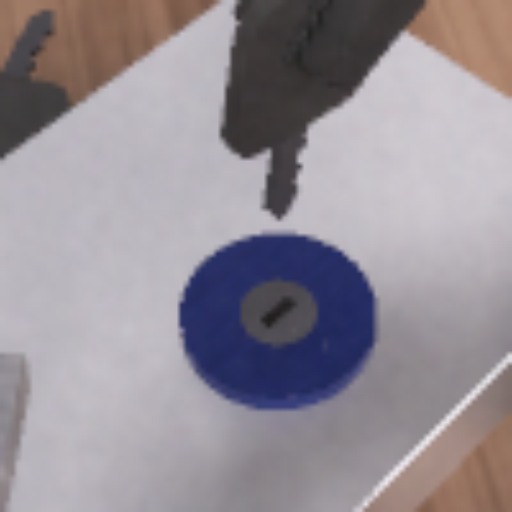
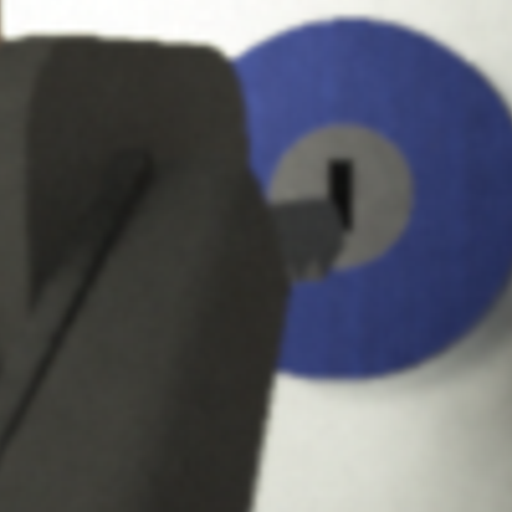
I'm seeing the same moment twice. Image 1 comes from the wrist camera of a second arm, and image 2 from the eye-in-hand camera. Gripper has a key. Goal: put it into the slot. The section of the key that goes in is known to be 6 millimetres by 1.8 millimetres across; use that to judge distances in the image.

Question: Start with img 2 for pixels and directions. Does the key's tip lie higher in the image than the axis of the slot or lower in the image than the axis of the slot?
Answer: lower
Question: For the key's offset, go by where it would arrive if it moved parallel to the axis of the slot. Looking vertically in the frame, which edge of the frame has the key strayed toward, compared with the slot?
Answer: The bottom edge
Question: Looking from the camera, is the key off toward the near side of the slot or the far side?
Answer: Near side
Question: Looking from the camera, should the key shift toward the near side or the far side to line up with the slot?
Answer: Far side
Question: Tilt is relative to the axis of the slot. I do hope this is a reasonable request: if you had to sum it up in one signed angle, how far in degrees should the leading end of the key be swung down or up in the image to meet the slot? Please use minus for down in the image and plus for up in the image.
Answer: -9°
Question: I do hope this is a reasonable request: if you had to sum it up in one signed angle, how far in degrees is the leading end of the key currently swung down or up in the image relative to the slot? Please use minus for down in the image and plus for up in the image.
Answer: +9°
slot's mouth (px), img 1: (278, 312)
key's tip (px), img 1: (278, 214)
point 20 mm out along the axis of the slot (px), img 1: (277, 235)
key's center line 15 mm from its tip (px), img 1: (291, 143)
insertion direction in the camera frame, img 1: [-0.01, 0.61, 0.79]
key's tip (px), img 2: (331, 236)
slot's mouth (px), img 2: (341, 196)
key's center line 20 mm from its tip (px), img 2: (222, 262)
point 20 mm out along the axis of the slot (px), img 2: (256, 170)
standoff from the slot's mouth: 0.0167 m
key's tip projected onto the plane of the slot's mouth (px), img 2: (394, 249)
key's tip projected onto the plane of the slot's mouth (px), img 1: (279, 278)
